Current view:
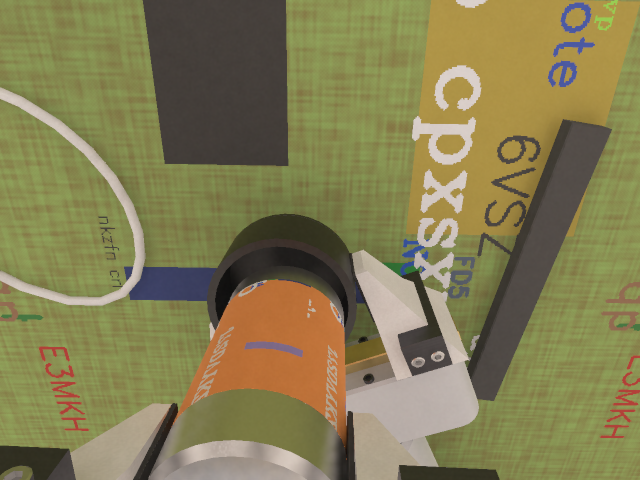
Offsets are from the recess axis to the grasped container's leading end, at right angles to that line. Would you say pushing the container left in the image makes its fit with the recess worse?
No

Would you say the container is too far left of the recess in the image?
No

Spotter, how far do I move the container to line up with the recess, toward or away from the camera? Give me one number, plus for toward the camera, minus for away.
+1.2 mm

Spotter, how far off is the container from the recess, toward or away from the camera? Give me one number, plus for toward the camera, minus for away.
-1.2 mm
